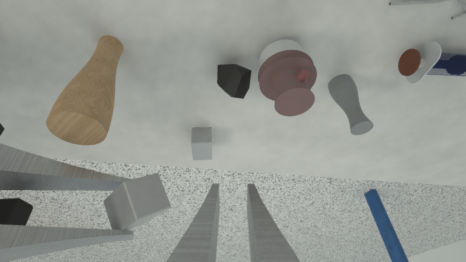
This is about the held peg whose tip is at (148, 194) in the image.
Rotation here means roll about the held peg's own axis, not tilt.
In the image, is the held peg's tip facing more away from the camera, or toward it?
Toward
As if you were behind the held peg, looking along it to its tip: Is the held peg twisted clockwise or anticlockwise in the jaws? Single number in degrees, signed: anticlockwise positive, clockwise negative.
-30
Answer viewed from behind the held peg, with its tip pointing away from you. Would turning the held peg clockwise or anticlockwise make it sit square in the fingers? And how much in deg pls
30° anticlockwise
